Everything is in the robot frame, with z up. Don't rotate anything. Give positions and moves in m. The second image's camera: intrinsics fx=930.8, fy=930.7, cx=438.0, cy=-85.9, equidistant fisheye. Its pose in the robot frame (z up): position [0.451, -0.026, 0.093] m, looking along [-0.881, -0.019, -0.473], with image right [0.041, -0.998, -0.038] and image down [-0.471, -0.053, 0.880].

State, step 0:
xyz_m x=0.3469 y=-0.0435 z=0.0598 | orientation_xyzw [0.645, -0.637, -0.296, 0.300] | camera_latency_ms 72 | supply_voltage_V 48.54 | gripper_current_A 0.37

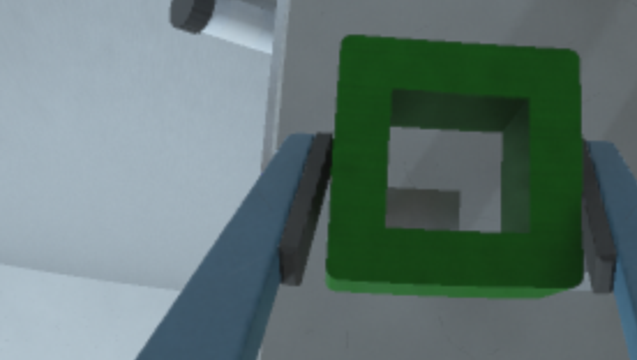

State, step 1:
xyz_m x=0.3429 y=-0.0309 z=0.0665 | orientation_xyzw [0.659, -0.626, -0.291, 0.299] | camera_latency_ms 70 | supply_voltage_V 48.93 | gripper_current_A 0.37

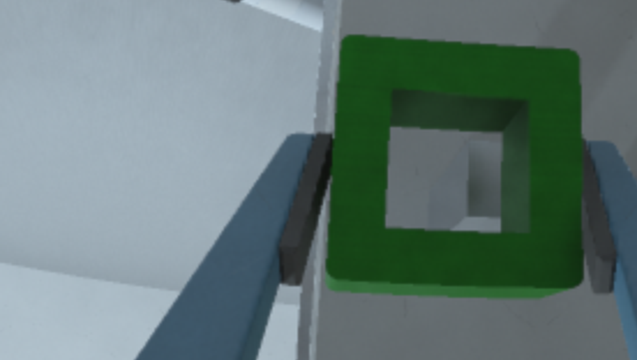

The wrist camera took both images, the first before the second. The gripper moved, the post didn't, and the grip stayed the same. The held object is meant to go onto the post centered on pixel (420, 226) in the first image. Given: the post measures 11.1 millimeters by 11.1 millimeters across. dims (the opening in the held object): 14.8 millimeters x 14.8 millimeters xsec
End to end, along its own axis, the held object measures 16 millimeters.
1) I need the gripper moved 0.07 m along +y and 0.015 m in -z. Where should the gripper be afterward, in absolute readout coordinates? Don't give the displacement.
x=0.3429 y=0.0391 z=0.0515
